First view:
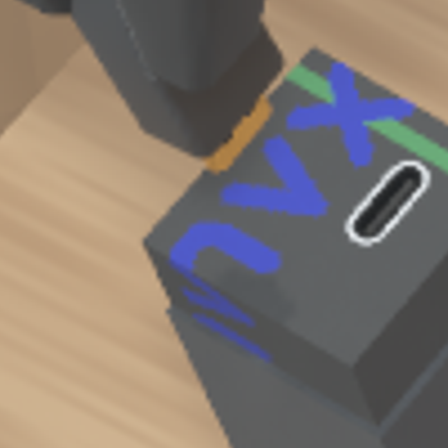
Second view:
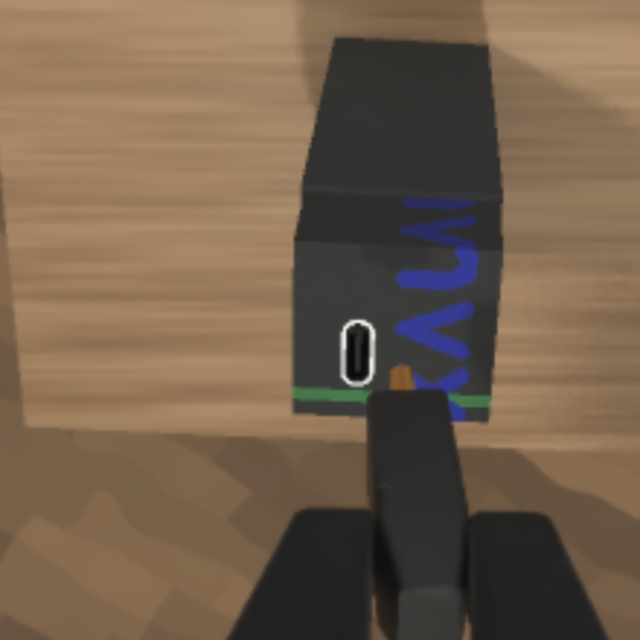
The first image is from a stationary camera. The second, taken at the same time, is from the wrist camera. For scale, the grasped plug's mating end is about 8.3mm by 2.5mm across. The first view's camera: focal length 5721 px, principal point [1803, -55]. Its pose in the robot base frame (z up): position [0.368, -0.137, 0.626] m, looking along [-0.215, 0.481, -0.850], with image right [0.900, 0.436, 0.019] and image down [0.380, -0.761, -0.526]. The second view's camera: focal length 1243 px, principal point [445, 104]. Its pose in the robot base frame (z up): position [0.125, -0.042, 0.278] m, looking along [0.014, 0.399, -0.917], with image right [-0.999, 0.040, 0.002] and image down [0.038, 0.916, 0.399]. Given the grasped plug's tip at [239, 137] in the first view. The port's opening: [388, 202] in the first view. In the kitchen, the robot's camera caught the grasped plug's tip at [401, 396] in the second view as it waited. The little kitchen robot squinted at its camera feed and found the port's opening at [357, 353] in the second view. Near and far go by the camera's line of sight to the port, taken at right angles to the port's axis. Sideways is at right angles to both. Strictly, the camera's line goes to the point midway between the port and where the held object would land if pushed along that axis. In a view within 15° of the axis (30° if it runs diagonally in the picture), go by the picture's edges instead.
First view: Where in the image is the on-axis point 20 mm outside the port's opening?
[346, 96]
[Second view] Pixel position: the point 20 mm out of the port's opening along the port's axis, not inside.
[346, 459]
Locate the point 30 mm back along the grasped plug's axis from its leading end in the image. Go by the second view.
[427, 604]
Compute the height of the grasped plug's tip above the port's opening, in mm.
19.8 mm
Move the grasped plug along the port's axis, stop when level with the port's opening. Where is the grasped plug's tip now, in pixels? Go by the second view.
[406, 296]
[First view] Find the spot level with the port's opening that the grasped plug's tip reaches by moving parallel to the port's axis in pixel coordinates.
[284, 241]
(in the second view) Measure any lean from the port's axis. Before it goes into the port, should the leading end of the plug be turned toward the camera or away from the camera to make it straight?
toward
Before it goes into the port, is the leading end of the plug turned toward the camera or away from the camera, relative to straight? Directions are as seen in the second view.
away
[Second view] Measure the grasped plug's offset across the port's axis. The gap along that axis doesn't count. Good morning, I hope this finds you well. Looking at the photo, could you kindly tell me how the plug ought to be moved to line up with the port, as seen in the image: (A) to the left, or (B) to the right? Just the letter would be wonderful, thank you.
A
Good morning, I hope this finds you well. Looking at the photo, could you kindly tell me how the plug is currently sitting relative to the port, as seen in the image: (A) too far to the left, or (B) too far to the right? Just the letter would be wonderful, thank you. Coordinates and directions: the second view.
B
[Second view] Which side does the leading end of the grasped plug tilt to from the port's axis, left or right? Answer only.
left
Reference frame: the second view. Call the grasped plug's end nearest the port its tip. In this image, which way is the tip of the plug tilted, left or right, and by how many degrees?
Left, 5.8 degrees
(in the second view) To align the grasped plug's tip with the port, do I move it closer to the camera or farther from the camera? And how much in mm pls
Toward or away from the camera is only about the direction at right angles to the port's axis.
farther, 8.7 mm
